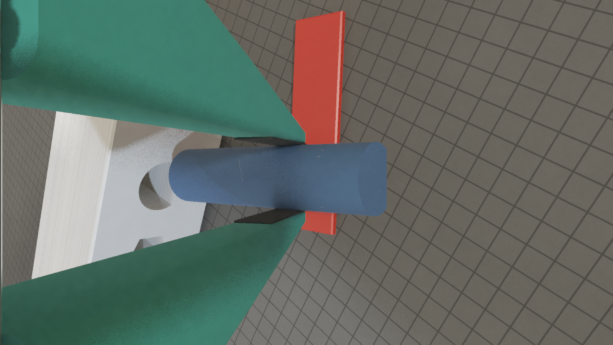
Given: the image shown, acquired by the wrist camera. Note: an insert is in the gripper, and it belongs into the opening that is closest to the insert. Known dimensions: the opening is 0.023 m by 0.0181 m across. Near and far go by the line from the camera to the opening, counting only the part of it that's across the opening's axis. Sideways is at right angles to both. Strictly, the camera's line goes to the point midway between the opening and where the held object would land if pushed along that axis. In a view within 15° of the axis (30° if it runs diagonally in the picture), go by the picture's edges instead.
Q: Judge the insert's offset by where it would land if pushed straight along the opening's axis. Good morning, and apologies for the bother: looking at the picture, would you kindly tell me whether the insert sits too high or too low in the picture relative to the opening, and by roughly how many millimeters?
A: Too high, by 11 mm

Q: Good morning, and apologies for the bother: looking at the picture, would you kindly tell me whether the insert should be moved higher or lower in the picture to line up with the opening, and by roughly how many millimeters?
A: Lower, by 11 mm

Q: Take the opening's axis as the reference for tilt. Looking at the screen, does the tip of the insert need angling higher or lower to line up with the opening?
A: Higher

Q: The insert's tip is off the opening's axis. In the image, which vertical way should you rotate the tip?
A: Up
